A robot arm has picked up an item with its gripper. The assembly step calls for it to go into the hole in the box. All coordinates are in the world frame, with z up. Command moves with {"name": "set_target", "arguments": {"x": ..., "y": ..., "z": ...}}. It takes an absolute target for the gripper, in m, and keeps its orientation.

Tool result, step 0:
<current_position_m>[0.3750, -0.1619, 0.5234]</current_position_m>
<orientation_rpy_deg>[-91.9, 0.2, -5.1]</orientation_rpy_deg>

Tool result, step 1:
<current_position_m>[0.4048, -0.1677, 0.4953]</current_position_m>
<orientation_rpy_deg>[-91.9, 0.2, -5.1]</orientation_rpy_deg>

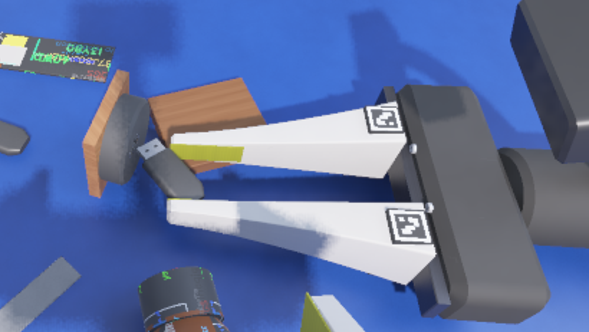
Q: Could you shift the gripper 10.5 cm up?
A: {"name": "set_target", "arguments": {"x": 0.4048, "y": -0.1677, "z": 0.6003}}

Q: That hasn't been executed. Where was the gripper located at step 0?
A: [0.3750, -0.1619, 0.5234]

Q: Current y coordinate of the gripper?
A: -0.1677

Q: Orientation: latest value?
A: [-91.9, 0.2, -5.1]
